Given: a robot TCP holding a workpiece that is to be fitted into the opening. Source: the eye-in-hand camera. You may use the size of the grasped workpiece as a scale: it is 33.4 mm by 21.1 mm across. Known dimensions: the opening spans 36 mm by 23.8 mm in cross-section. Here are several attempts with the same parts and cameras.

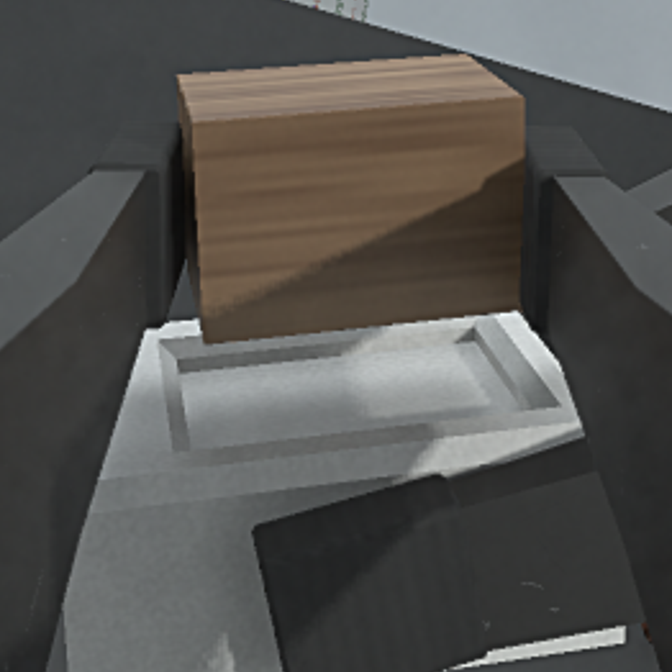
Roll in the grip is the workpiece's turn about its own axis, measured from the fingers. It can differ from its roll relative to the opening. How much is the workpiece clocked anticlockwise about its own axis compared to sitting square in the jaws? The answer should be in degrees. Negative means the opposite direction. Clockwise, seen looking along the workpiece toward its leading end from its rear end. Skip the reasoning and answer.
10

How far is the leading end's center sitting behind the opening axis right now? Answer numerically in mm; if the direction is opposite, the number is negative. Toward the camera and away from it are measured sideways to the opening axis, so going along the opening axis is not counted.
0

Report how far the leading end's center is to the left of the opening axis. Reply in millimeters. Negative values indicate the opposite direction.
0

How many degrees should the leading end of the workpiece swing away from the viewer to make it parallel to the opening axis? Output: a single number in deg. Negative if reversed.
0
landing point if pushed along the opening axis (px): (350, 371)
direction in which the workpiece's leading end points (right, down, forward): [0.03, 0.98, 0.20]

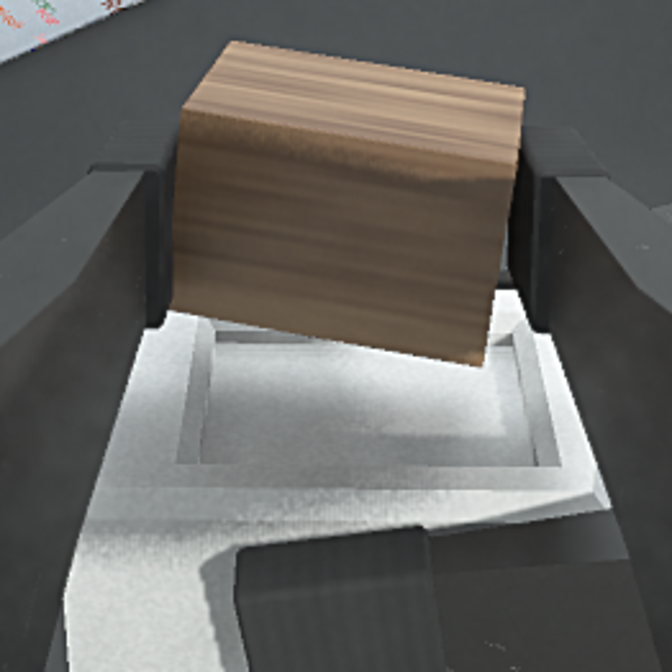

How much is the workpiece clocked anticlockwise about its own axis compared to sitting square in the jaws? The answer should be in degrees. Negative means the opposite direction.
-9

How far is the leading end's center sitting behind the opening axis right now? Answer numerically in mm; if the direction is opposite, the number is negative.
1

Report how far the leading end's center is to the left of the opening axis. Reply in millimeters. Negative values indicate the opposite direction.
3

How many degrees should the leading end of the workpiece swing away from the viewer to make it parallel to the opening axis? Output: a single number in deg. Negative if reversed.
4
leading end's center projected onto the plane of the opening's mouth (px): (336, 376)
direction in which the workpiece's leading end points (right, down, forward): [-0.11, 0.94, 0.33]

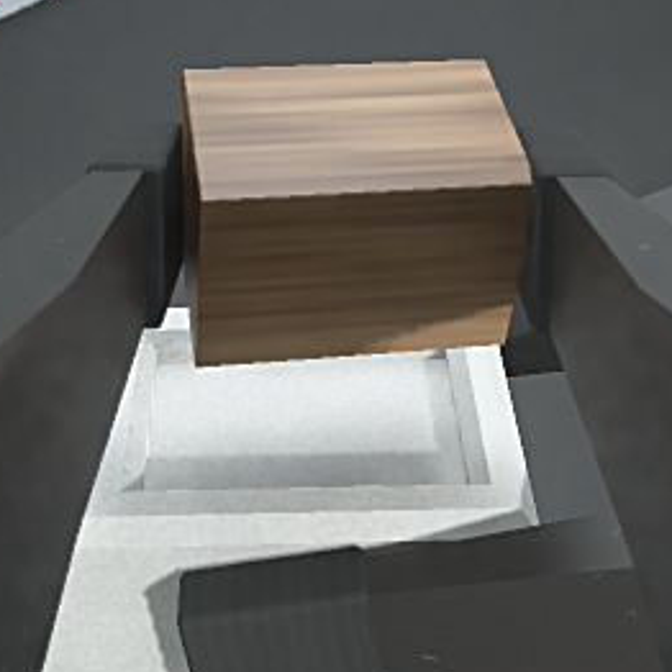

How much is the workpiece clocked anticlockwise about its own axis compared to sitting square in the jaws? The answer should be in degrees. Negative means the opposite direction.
10

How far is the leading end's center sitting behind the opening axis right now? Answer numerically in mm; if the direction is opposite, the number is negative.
0

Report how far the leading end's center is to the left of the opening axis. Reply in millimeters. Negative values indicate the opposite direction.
-3

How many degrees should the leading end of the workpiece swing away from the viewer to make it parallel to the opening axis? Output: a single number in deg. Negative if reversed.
-9
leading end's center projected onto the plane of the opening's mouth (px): (333, 401)
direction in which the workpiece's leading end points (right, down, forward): [-0.09, 0.82, 0.56]

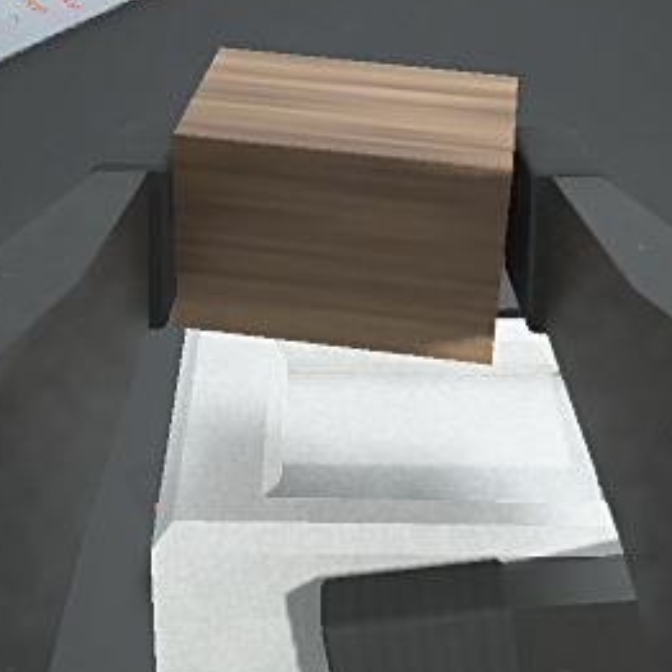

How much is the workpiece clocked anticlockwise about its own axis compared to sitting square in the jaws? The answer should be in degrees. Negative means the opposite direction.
-8

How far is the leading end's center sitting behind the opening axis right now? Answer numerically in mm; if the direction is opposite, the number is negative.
-3

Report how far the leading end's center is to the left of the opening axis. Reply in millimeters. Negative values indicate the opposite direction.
11

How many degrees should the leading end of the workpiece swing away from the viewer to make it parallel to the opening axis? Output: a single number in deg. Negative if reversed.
1
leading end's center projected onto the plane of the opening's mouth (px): (340, 423)
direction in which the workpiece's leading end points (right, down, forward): [-0.05, 0.92, 0.40]

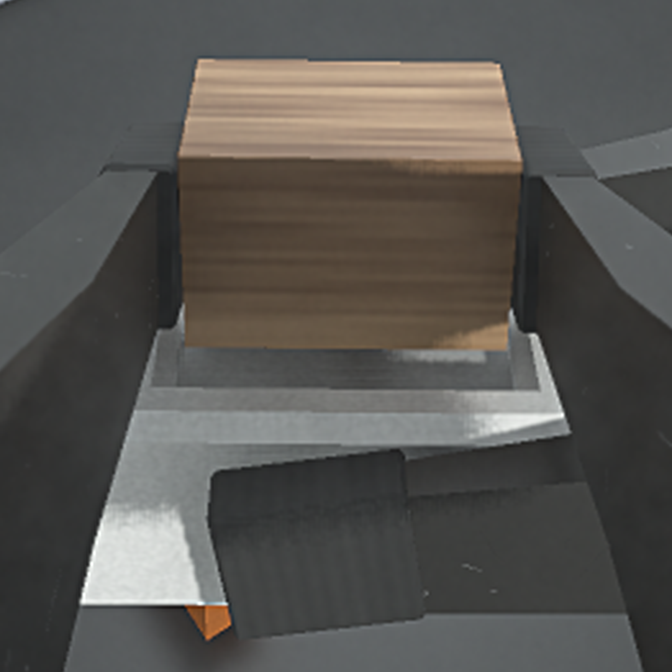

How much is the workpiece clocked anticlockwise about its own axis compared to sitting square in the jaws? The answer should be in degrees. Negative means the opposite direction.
0

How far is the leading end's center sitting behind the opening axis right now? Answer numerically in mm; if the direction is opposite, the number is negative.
0

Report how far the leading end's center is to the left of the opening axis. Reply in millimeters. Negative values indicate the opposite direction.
0

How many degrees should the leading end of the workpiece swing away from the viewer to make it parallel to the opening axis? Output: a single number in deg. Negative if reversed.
0
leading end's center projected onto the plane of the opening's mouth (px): (345, 307)
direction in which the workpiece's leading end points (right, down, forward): [-0.02, 0.90, 0.43]

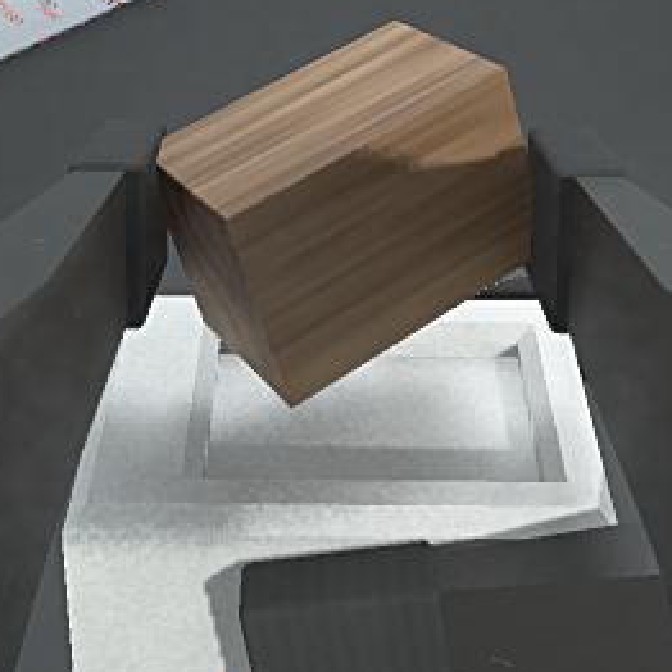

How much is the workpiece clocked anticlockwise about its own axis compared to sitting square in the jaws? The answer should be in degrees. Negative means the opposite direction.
31

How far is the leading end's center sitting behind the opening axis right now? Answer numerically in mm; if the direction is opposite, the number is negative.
3

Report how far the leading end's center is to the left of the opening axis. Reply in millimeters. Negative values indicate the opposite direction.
0

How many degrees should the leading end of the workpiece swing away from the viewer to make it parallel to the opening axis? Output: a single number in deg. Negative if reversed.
-1
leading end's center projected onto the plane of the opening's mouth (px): (371, 379)
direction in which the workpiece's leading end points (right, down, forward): [0.26, 0.88, 0.40]

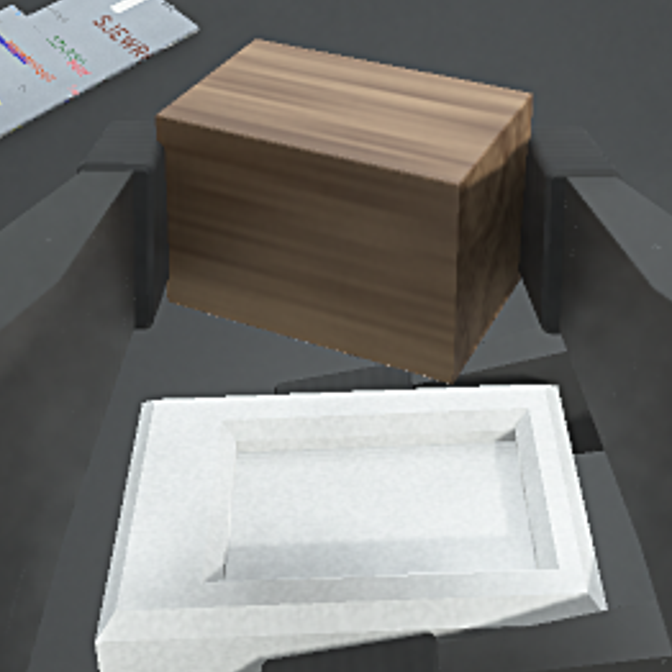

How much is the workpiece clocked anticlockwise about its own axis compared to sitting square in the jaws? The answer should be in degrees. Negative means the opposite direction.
-26

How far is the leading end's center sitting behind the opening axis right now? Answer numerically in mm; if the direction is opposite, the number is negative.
-2

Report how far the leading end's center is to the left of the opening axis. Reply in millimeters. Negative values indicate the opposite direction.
2

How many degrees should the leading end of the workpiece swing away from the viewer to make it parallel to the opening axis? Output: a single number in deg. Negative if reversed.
0
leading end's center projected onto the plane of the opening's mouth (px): (359, 504)
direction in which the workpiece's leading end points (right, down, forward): [0.00, 0.91, 0.40]

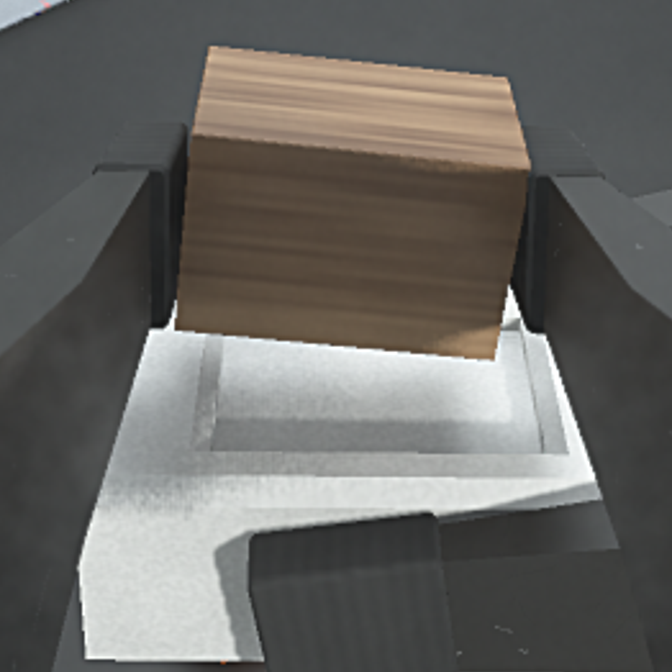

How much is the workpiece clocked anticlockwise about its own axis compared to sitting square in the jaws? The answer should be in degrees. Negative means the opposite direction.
0

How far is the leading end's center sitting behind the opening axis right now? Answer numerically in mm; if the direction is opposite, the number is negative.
-1

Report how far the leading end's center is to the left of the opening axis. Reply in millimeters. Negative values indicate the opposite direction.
5

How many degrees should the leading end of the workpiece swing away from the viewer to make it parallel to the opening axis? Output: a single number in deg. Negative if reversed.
2
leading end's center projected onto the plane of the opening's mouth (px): (333, 370)
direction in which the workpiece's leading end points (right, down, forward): [-0.12, 0.91, 0.39]
